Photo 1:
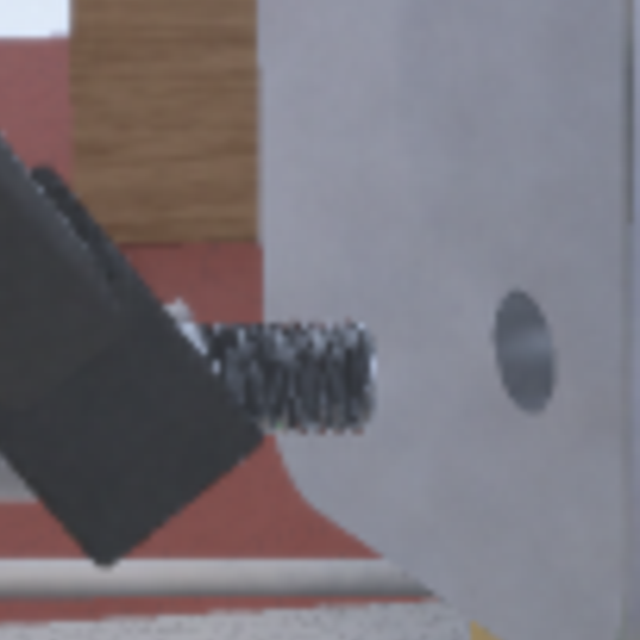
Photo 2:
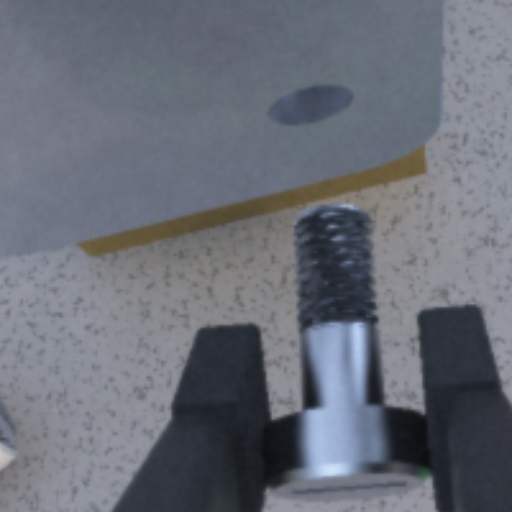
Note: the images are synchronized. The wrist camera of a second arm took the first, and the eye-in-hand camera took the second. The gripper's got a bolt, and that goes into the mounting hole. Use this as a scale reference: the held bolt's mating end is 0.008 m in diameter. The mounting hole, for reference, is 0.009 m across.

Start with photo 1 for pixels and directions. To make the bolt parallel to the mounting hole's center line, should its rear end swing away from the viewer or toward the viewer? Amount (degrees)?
7 degrees toward

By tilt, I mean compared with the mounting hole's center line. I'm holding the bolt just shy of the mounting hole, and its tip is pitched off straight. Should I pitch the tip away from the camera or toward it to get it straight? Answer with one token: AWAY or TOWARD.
AWAY

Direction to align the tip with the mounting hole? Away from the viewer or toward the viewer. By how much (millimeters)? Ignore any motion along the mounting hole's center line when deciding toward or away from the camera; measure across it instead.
0.6 mm toward

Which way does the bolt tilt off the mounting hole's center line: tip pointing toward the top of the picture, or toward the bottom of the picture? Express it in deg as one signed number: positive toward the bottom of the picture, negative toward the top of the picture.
9
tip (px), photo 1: x=361, y=377
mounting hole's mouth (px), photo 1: x=524, y=352
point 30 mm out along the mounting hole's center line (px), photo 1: x=124, y=424
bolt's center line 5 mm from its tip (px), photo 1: x=291, y=378
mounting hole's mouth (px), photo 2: x=311, y=105
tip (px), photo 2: x=332, y=218
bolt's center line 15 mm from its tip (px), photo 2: x=341, y=365
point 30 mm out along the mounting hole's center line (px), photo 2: x=380, y=388
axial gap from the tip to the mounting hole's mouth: 12.5 mm
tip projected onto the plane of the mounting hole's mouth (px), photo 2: x=304, y=107
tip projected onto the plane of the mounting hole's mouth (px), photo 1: x=519, y=349
